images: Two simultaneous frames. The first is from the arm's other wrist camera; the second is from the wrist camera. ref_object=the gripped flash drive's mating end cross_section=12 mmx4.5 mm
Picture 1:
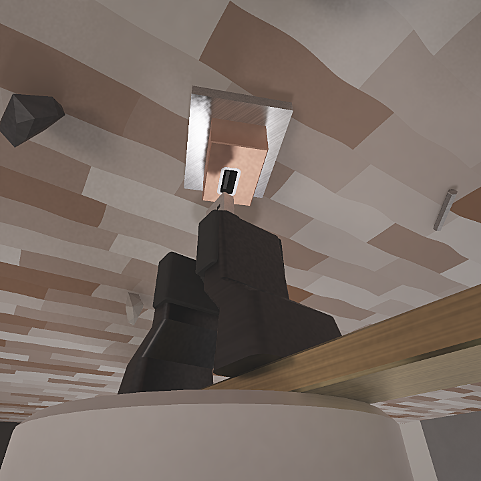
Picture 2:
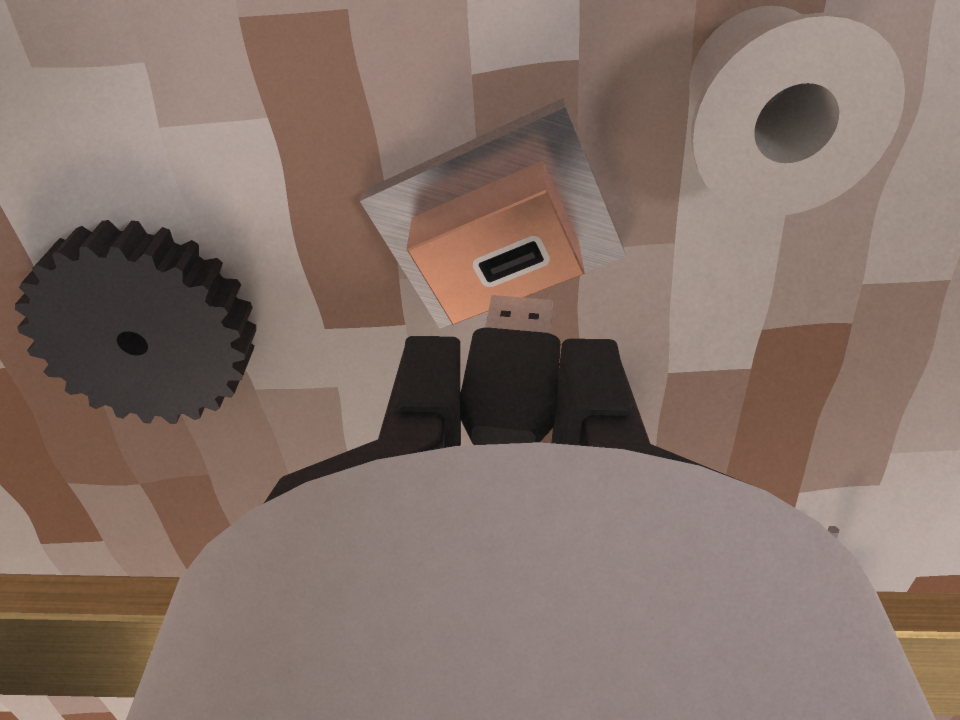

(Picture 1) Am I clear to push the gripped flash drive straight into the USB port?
Not yet. Swing the gripped flash drive's back end 8 deg further from the camera, pivoting on its tip. Twist it 26 deg anticlockwise, as seen from its back end. Shift the gripped flash drive 3 mm to the right. Then slide it straight in.
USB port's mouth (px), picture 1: (228,182)
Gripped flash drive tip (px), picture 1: (219,204)
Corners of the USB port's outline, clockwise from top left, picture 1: (224,169), (238,170), (232,194), (219,192)
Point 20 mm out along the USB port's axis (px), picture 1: (228,221)
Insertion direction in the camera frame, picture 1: [-0.02, -0.81, 0.59]
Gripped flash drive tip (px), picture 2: (521,305)
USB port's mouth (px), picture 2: (511,262)
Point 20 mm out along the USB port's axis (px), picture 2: (513,318)
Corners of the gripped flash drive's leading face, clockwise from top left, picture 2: (491,294), (553,299), (551,317), (490,312)
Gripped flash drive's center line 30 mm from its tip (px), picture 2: (506,416)
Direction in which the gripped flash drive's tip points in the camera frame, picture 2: [0.13, -0.67, 0.73]
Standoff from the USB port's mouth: 12 mm
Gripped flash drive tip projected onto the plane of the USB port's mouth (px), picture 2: (519,273)
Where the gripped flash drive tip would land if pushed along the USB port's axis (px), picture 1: (220,181)
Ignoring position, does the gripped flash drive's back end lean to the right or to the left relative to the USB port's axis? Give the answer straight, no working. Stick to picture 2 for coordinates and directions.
Left
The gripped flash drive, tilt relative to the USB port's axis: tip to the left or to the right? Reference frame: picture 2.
Right
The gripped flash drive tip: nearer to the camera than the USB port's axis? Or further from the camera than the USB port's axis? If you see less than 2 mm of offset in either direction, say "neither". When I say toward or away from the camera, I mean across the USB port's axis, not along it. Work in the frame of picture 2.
Further
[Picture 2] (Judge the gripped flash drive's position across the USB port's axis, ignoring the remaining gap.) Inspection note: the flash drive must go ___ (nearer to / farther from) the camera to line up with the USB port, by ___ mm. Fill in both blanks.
Nearer to, 3 mm
